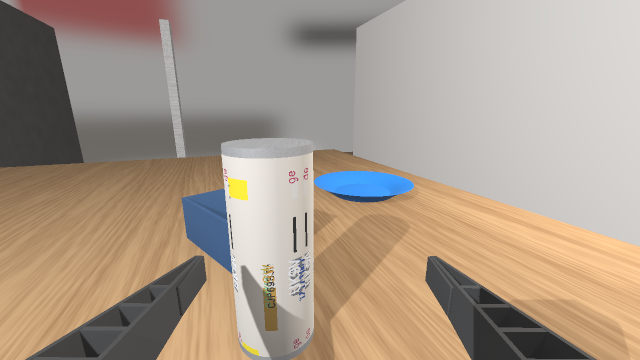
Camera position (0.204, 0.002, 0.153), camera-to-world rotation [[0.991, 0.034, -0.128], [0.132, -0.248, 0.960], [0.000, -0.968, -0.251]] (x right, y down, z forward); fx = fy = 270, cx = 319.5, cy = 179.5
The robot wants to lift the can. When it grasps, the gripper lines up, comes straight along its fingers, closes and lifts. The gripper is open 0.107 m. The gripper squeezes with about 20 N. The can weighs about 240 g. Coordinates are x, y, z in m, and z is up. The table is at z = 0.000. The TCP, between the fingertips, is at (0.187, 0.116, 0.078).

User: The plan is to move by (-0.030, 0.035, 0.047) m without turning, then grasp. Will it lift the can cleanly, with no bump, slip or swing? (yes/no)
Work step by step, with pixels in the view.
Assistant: Open fingertips: (180, 158) and (365, 158)
Their height above the table: 0.126 m
Way in: clear.
The fingers overlap it by 0.021 m from their tips.
Width at the pads: 0.051 m
Once gripped, the pads press on it about 15° from head-on.
Weight: about 240 g
Center of mass: (273, 245)
The pads can hold that.
Answer: yes
